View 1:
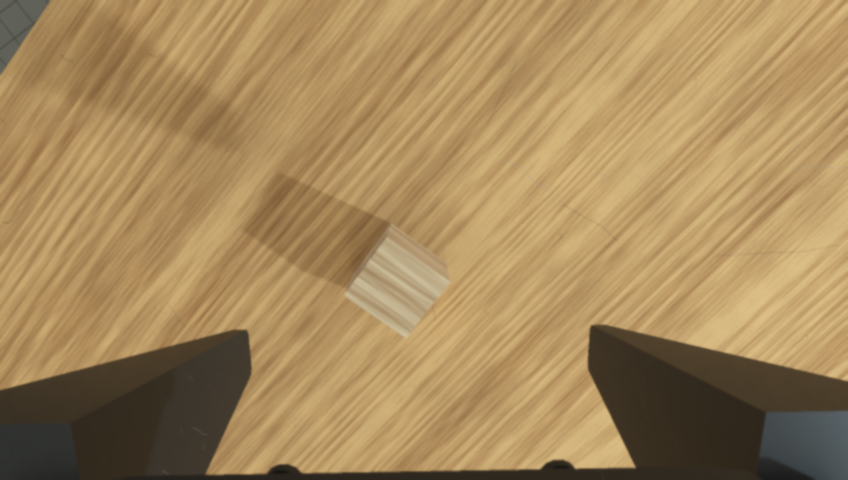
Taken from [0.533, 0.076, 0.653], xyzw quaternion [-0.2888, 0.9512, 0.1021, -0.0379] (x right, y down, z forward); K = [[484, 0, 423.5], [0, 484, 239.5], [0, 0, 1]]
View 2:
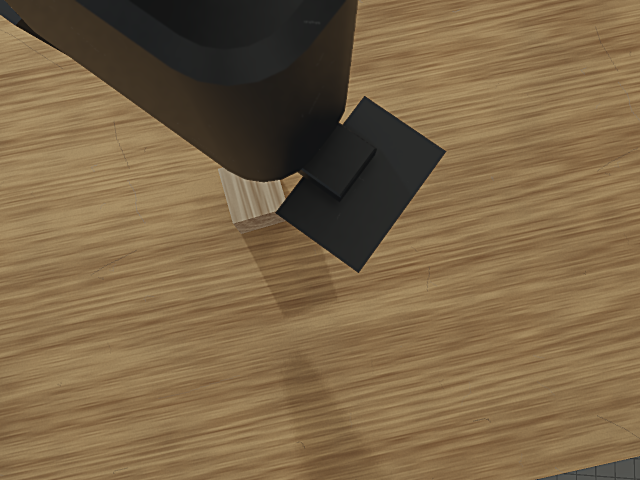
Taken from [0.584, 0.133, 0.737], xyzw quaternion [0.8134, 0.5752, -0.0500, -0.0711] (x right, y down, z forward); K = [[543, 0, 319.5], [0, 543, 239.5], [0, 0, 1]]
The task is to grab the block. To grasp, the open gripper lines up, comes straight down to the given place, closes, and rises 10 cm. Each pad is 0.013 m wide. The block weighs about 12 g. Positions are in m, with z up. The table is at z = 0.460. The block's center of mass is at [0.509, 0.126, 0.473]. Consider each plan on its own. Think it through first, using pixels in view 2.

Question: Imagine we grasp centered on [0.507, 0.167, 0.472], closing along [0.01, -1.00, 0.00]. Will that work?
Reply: Open fingertips: [246, 197] and [417, 137]
Their height above the table: 0.012 m
Way in: a finger hits the block at [246, 199].
Answer: No

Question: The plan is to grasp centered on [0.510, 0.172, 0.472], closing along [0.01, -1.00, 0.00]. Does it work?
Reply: Open fingertips: [259, 198] and [429, 138]
Their height above the table: 0.012 m
Way in: a finger hits the block at [259, 200].
Answer: No.
